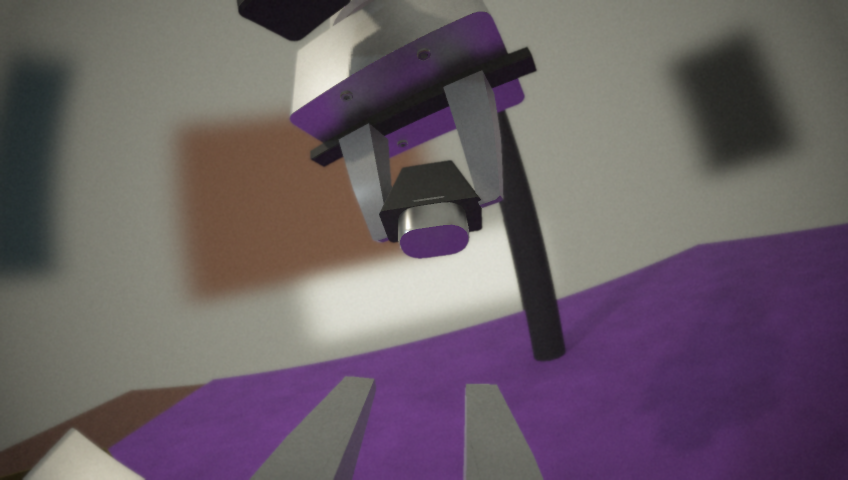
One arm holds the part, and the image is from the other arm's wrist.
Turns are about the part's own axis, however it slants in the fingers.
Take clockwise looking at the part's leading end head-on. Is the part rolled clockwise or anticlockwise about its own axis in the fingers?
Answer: Clockwise
